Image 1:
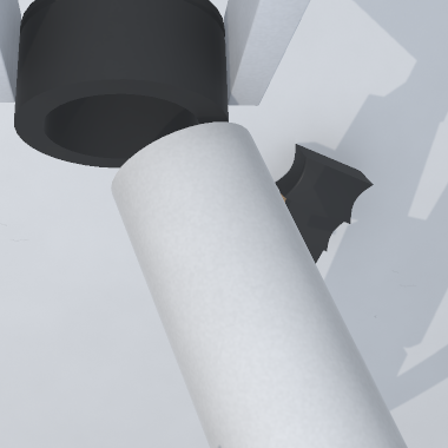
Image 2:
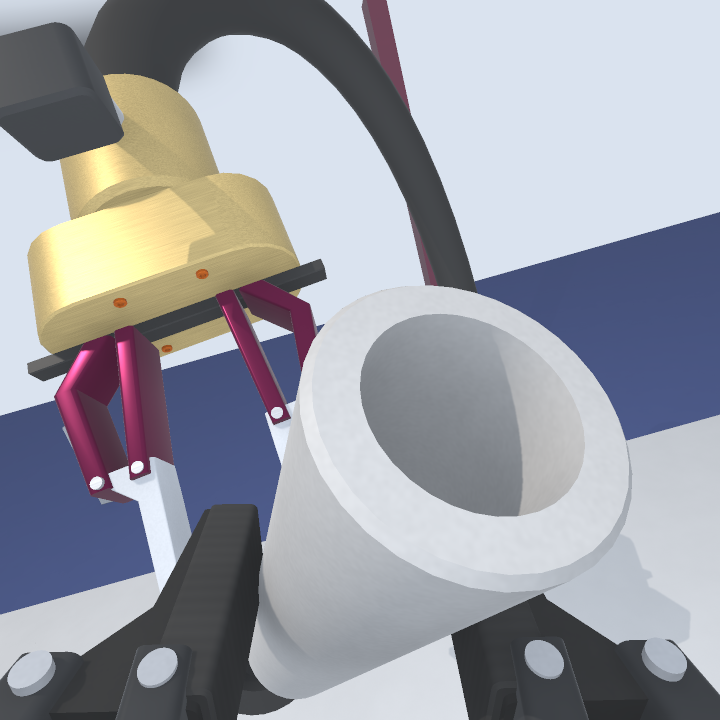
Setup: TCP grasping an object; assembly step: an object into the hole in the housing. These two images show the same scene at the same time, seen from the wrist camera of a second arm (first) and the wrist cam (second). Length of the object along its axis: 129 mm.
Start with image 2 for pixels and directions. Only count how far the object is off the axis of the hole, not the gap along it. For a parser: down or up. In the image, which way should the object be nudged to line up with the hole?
up
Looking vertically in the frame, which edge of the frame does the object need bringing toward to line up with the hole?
The top edge
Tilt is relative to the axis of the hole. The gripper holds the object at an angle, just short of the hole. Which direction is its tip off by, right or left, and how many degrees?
Left, 16 degrees
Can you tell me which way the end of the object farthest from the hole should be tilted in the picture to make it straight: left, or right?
Left
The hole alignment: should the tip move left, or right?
Left
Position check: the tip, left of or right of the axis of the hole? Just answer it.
Right
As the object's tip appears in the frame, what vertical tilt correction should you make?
Tip tilted up
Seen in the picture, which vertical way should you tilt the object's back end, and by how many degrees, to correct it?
Down, 14°
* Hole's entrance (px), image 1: (121, 129)
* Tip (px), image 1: (181, 166)
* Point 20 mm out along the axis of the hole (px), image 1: (119, 222)
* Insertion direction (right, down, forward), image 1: [0.02, -0.93, 0.37]
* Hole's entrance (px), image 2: (258, 629)
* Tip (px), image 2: (299, 634)
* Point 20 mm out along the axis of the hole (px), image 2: (239, 637)
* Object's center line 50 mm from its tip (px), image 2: (327, 597)
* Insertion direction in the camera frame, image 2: [0.06, 0.41, 0.91]
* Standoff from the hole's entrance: 0.58 cm
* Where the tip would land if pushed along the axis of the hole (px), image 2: (302, 632)
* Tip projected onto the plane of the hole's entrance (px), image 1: (181, 141)
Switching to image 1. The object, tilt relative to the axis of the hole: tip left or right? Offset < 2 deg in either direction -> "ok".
Left
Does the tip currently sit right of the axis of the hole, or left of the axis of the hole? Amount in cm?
Right, 1.25 cm
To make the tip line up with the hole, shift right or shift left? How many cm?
Left, 1.25 cm
